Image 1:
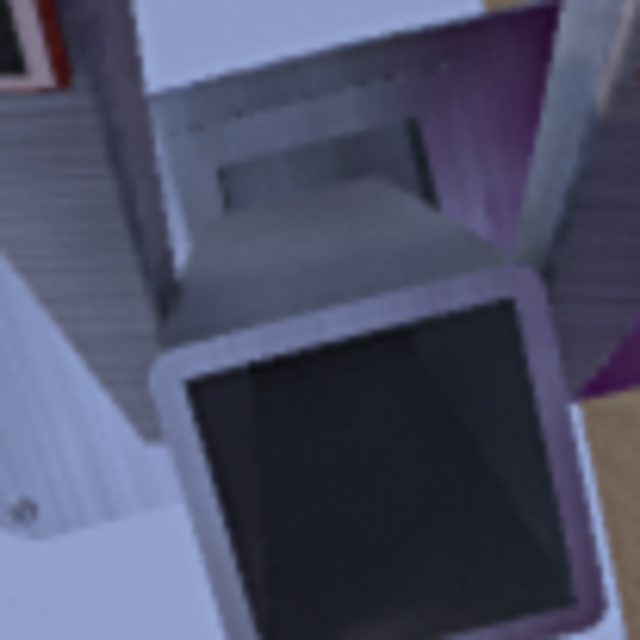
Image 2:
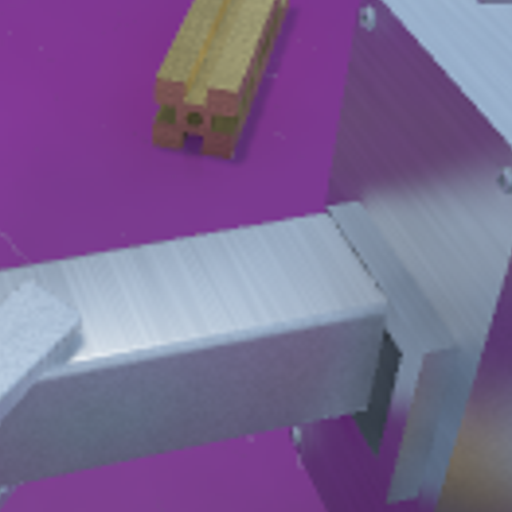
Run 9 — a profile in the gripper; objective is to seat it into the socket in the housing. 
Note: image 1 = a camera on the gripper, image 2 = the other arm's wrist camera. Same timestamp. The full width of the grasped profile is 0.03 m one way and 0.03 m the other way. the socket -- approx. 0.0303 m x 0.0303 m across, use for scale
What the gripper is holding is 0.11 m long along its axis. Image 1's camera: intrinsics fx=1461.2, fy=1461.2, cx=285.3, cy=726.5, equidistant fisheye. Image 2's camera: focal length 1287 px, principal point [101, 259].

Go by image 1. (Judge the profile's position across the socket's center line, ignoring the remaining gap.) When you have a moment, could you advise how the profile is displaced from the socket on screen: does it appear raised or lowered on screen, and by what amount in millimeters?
Lowered, 8.1 mm
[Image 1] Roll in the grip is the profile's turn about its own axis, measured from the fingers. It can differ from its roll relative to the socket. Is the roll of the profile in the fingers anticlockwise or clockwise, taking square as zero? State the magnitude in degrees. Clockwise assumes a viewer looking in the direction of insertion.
14° anticlockwise
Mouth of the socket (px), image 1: [342, 239]
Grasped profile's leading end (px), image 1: [315, 293]
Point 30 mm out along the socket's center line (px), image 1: [358, 263]
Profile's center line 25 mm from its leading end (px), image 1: [325, 319]
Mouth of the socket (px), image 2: [355, 354]
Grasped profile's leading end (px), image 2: [345, 311]
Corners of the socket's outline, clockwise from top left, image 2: [335, 250], [402, 353], [376, 460], [316, 355]
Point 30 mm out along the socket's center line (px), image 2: [214, 383]
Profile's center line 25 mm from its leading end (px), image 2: [227, 333]
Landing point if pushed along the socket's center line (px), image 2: [345, 310]
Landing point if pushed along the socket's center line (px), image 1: [315, 293]
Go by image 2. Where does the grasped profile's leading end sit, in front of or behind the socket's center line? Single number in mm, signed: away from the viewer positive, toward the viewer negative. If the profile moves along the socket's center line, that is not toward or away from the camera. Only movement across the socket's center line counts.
0.3
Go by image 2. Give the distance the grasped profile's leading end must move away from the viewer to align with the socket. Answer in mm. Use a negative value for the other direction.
-0.3
